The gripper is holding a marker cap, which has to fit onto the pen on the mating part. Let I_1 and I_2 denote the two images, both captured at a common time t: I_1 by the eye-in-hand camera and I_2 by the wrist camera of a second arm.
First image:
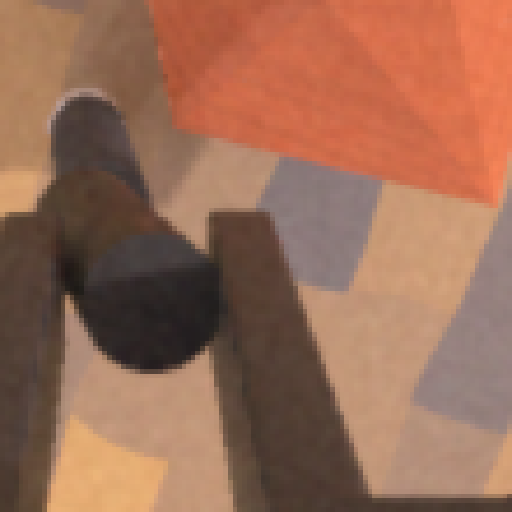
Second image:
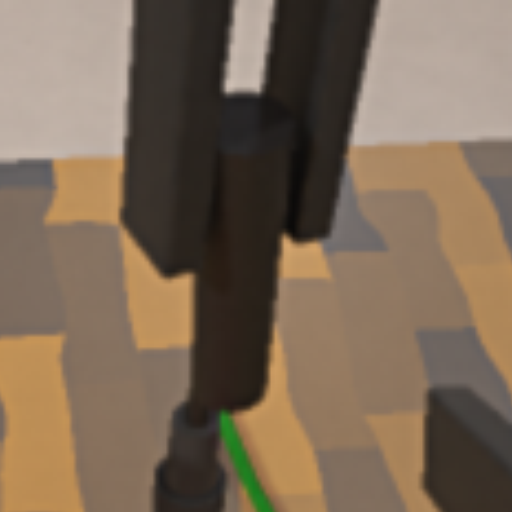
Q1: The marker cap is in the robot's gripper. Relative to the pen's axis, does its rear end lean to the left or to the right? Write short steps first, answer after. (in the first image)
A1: Leading end at (86, 220)
50 mm back along its center line: (146, 295)
If it were straight, that would be at (101, 328)
The difference has a component of 44.8 px to the right
At about 11.07 px/mm, that's 44.8 / 11.07 = 4.0 mm
Its rear end leans asin(4.0 / 50) = 5° that way, so its leading end points to the left
Answer: right
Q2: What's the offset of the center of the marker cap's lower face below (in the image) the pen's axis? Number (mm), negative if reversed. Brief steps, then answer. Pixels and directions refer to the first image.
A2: Leading end at (86, 220), pen at (112, 250)
Gap along the axis ≈ 0.8 mm
Pushed straight on, it lands at (86, 218)
Its miss has a component of 31.9 px toward the top of the picture
Scale that way ≈ 8.05 px/mm
Offset = 31.9 / 8.05 = 4.0 mm
Answer: -4.0
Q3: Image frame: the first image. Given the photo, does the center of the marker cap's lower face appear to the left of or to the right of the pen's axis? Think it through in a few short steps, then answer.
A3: Leading end at (86, 220), pen at (112, 250)
Gap along the axis ≈ 0.8 mm
Pushed straight on, it lands at (86, 218)
Its miss has a component of 26.3 px to the left
Scale that way ≈ 8.3 px/mm
Offset = 26.3 / 8.3 = 3.2 mm
Answer: left
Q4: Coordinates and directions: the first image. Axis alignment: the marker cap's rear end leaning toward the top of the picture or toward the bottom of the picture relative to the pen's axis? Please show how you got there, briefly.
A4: Leading end at (86, 220)
50 mm back along its center line: (146, 295)
If it were straight, that would be at (101, 328)
The difference has a component of 32.0 px toward the top of the picture
At about 10.65 px/mm, that's 32.0 / 10.65 = 3.0 mm
Its rear end leans asin(3.0 / 50) = 3° that way, so its leading end points toward the bottom of the picture
Answer: up
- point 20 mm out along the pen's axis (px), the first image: (120, 289)
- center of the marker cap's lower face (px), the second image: (229, 383)
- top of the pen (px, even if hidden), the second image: (200, 376)
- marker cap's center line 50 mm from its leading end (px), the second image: (243, 147)
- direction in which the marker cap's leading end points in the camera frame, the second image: [0.02, 0.61, 0.79]
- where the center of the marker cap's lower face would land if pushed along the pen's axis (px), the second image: (228, 387)
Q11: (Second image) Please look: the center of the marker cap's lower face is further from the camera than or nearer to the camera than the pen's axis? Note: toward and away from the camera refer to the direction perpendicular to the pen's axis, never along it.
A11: nearer
